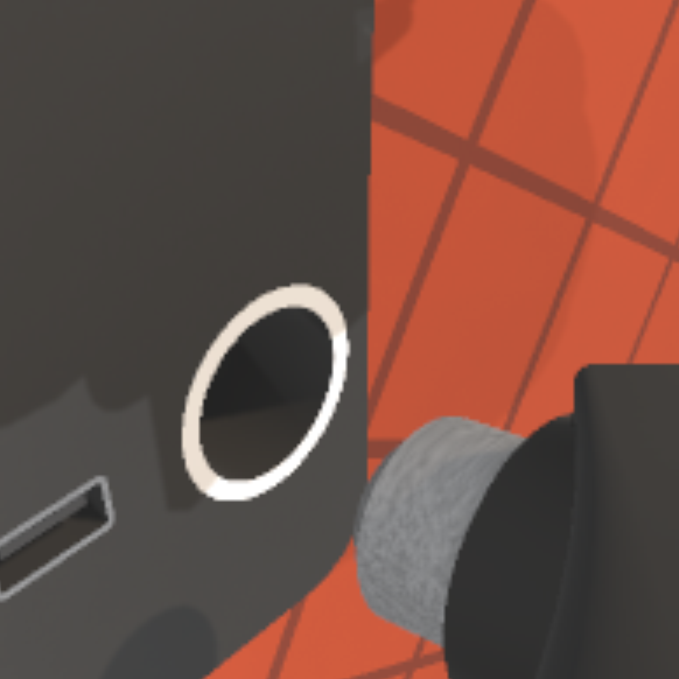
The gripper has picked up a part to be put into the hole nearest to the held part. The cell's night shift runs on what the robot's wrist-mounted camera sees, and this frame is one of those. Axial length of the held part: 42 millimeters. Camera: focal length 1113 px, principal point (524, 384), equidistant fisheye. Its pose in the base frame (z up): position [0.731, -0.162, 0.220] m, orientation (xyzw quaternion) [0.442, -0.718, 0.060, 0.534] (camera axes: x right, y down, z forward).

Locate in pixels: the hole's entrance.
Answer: (269, 395)
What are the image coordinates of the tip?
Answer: (403, 510)
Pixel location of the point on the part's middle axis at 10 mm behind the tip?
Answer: (497, 548)
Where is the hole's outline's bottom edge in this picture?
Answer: (223, 478)
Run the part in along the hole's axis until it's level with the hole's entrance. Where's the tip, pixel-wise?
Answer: (235, 413)
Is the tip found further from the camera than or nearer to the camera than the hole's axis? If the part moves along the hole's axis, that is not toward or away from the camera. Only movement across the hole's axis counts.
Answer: Nearer
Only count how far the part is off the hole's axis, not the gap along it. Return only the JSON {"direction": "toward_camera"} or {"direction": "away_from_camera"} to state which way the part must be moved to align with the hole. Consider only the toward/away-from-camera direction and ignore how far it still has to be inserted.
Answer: {"direction": "away_from_camera"}
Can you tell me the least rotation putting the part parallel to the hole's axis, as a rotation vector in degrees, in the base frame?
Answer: [-2, -9, 0]
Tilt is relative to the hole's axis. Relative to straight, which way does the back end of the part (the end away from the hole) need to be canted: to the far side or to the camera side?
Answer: Far side
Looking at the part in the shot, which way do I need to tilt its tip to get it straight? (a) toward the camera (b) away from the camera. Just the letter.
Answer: a
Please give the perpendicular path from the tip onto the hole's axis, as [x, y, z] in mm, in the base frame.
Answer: [-1.3, -4.4, 0.0]
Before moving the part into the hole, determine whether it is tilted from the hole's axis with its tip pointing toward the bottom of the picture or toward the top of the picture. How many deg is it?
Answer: 6 deg down
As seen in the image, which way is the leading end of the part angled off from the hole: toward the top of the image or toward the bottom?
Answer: bottom
